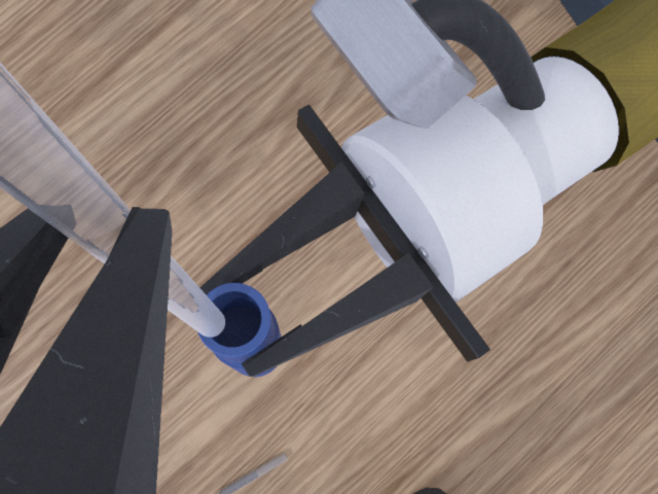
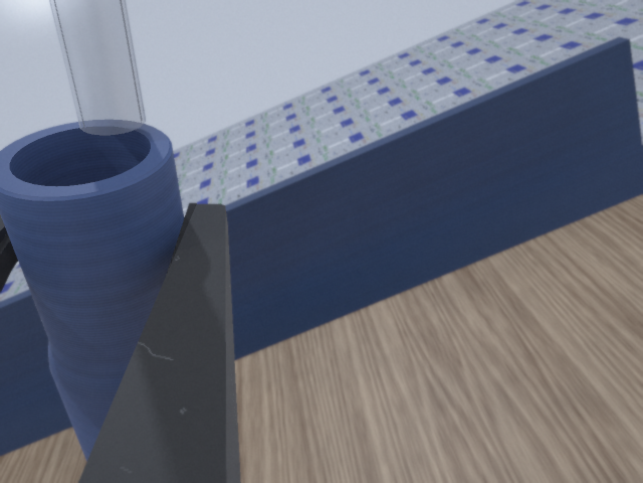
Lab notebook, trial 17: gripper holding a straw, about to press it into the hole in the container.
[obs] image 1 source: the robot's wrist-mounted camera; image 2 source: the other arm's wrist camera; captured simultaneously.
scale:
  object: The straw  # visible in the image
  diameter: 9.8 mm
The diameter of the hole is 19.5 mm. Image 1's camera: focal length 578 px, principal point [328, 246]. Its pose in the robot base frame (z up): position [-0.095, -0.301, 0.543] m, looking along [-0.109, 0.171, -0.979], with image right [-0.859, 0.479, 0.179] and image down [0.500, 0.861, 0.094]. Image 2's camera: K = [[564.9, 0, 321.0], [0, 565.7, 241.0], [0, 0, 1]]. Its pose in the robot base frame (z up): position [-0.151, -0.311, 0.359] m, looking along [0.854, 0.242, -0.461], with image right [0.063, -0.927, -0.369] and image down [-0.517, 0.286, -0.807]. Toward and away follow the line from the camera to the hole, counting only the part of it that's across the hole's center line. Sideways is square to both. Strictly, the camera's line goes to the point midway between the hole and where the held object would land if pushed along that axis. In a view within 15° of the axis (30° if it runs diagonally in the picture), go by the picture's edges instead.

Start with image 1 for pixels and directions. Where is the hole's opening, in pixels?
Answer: [233, 318]

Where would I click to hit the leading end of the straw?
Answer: [210, 322]

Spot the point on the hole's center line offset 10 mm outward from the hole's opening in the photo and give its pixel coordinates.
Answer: [229, 314]

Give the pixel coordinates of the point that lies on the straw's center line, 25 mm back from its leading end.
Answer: [196, 310]

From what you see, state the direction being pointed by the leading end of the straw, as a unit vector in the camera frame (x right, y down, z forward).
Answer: [-0.03, 0.28, 0.96]

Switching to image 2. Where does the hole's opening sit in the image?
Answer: [82, 153]

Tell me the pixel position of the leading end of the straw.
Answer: [113, 122]

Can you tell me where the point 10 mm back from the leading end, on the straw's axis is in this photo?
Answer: [99, 56]

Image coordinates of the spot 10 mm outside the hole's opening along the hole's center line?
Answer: [64, 86]

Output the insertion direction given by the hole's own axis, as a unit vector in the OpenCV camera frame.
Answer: [0.00, 0.82, 0.58]

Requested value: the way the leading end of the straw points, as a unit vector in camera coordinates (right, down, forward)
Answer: [-0.02, 0.82, 0.57]

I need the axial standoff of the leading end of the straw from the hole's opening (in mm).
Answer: 1.9

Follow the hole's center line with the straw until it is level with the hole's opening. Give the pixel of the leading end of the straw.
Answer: [115, 133]

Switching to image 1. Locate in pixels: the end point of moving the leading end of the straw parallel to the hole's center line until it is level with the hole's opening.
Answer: [211, 323]

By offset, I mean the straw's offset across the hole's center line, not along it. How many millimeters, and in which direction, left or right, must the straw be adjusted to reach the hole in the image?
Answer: 7.3 mm, right

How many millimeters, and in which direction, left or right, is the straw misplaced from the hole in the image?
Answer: 7.3 mm, left

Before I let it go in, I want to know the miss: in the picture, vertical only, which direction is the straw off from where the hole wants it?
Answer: Down

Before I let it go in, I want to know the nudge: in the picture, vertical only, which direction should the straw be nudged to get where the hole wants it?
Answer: Up

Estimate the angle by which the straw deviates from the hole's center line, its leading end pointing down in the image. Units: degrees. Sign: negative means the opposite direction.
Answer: 0
